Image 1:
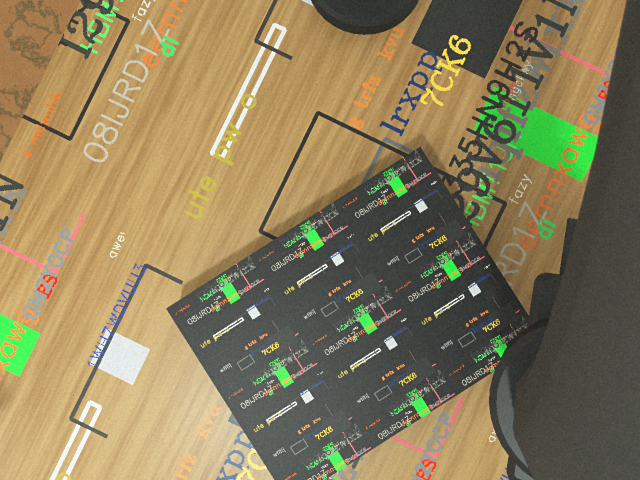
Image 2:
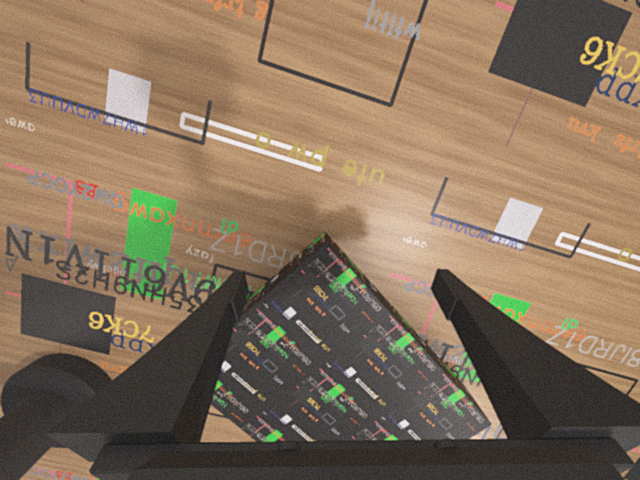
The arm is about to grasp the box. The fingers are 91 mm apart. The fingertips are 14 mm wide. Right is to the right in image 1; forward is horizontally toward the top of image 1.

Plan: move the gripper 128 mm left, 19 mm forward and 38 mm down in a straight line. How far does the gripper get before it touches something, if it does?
All the way
